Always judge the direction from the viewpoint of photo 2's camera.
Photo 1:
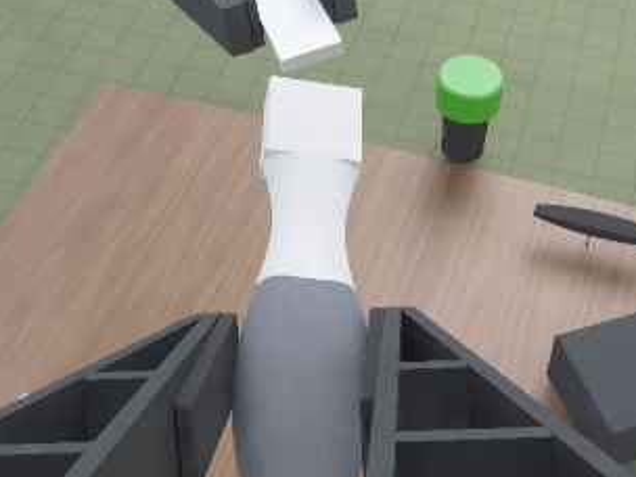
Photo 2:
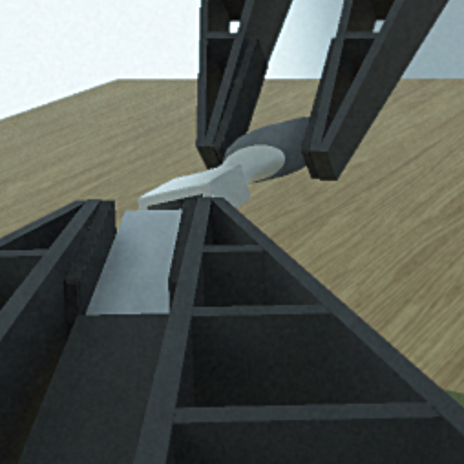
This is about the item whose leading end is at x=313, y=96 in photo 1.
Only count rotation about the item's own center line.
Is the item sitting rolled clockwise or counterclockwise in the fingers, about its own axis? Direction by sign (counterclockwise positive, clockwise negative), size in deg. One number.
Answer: 15
